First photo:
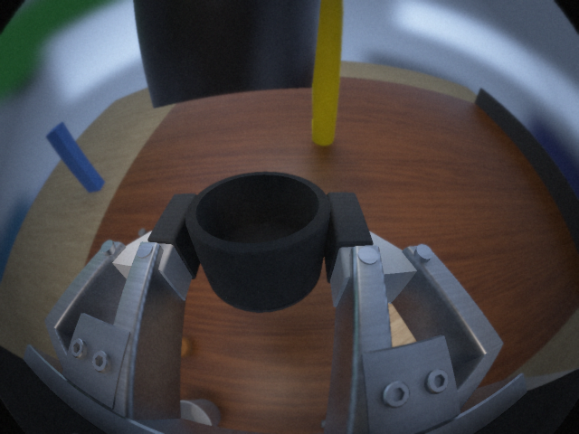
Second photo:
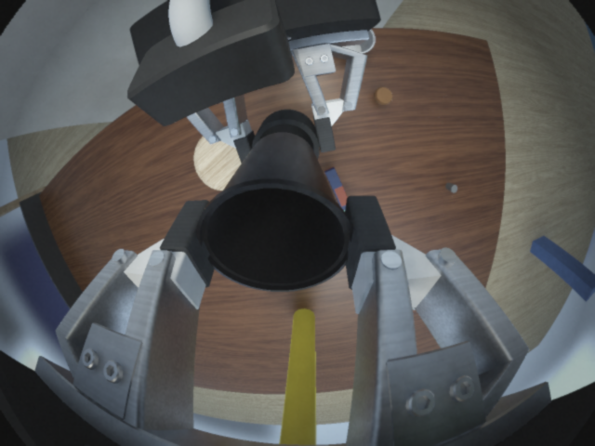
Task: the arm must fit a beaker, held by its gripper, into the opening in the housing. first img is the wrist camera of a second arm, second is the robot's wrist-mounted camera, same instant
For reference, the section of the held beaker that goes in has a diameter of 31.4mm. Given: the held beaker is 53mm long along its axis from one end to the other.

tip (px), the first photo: [232, 91]
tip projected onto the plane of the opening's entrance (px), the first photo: [245, 213]
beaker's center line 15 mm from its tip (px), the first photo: [227, 22]
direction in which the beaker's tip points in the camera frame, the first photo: [0.02, 0.81, 0.59]
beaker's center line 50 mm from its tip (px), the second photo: [274, 245]
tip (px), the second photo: [282, 163]
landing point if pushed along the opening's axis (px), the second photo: [286, 141]
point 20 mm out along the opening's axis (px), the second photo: [282, 166]
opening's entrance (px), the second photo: [285, 151]
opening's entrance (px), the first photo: [256, 200]
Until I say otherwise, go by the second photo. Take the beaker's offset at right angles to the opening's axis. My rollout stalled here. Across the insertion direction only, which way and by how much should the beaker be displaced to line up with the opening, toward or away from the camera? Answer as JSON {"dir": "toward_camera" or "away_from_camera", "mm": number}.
{"dir": "away_from_camera", "mm": 6.5}
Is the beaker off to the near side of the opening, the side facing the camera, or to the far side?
near
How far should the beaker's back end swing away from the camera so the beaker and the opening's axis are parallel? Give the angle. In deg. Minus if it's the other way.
0
